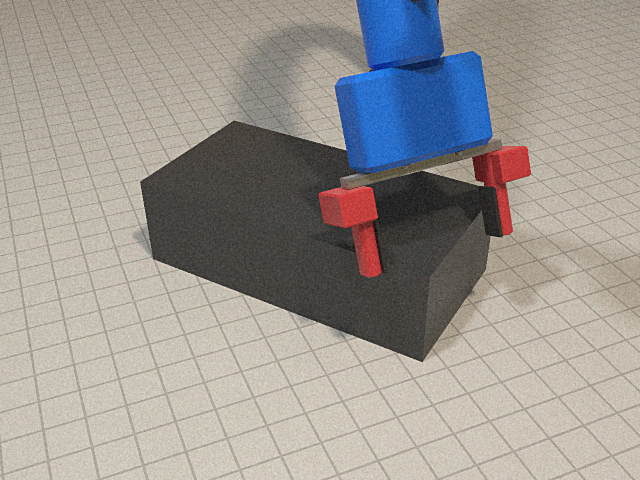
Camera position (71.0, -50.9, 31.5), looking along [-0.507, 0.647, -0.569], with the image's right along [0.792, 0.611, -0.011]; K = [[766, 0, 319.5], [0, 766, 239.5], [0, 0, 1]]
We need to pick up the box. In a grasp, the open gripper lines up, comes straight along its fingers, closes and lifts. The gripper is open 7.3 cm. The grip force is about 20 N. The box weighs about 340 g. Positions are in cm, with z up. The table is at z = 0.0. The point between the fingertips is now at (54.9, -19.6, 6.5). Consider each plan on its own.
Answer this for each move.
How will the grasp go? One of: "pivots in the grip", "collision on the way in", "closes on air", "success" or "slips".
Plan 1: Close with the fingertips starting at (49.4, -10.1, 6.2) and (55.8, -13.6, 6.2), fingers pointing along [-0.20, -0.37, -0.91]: slips
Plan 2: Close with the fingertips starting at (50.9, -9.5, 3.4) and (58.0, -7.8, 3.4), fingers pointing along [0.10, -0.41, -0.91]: closes on air
